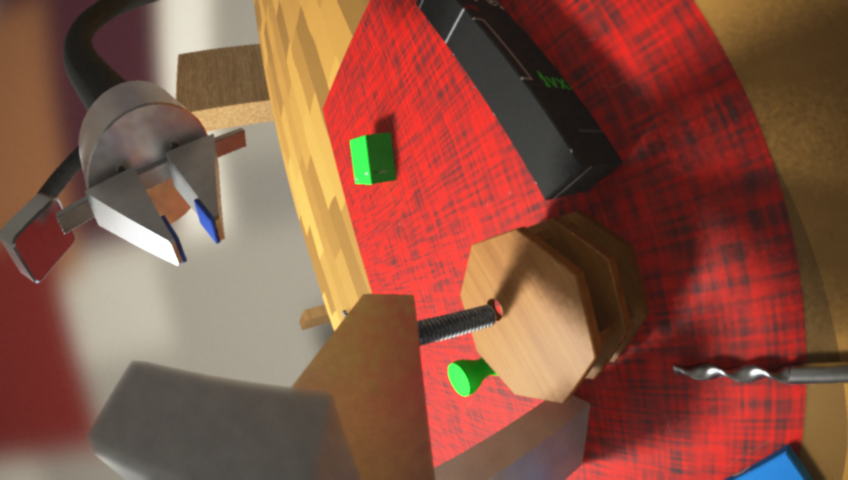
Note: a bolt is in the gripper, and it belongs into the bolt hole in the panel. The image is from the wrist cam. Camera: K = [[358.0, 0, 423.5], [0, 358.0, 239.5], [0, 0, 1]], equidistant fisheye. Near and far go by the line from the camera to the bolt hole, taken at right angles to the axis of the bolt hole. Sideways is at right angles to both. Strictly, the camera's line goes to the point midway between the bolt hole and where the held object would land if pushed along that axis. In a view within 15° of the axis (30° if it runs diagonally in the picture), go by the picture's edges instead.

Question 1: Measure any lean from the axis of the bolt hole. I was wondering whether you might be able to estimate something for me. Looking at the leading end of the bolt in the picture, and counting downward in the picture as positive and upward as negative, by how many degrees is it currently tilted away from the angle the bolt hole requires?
+7°
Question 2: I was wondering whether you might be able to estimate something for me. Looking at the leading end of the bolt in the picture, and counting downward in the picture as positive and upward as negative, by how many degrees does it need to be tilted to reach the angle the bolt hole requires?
-7°
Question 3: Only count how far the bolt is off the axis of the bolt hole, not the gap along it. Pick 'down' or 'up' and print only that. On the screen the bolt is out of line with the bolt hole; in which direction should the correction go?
up
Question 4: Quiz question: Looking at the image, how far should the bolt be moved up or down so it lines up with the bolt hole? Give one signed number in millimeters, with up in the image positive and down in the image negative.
+1.1 mm
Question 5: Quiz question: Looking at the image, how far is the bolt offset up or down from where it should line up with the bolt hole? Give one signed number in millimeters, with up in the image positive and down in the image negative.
-1.1 mm
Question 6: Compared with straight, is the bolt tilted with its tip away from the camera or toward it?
It's tilted with its tip away from the camera.
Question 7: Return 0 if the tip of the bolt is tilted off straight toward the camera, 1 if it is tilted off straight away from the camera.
1
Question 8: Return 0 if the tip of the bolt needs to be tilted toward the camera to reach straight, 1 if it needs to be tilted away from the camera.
0
